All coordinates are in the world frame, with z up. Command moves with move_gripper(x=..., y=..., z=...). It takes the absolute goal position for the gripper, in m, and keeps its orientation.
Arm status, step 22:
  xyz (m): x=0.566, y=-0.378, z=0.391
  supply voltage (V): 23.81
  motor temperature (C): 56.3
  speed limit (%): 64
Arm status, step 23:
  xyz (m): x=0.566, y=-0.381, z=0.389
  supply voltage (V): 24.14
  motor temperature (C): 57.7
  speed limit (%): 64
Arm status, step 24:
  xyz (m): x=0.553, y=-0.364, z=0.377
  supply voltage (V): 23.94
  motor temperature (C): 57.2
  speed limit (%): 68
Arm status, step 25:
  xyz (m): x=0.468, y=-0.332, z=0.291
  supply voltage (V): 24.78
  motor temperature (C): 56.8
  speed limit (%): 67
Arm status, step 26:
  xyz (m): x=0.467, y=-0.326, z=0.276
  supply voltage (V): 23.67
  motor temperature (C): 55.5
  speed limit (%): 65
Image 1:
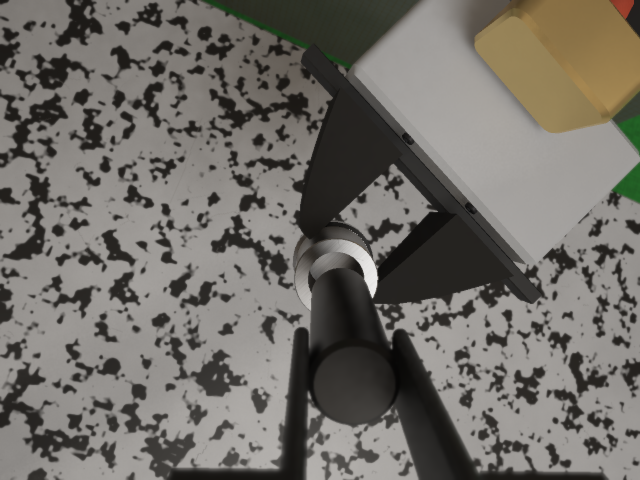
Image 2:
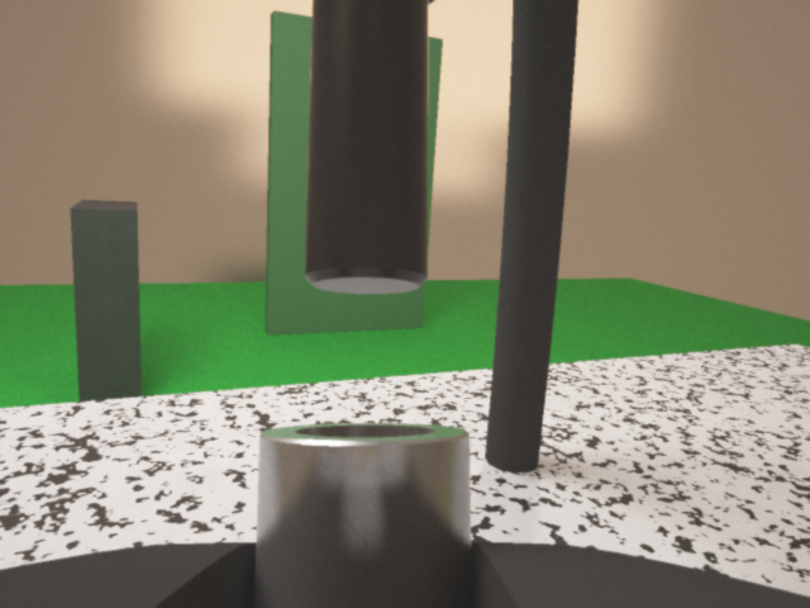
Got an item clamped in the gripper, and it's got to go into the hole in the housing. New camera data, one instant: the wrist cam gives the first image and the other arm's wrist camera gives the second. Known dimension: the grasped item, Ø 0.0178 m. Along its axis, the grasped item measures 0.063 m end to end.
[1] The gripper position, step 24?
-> x=0.553, y=-0.364, z=0.377
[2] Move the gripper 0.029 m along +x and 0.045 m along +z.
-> move_gripper(x=0.496, y=-0.326, z=0.321)
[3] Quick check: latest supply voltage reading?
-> 23.67 V
